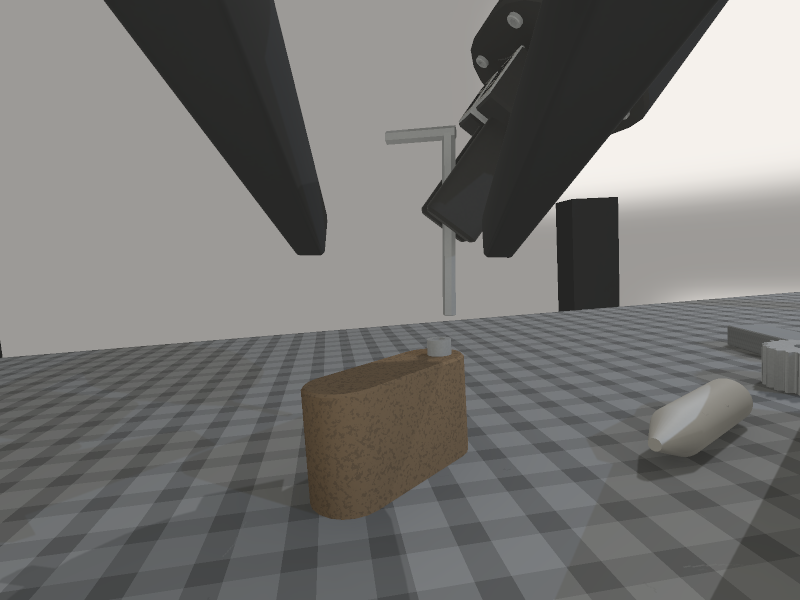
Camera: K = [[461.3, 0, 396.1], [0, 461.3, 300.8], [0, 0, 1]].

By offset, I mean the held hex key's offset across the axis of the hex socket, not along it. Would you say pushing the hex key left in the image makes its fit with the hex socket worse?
No

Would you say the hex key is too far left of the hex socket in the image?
No

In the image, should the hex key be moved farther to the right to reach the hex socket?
No

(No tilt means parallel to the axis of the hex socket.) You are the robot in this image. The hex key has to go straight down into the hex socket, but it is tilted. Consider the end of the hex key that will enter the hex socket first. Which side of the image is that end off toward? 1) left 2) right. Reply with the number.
1
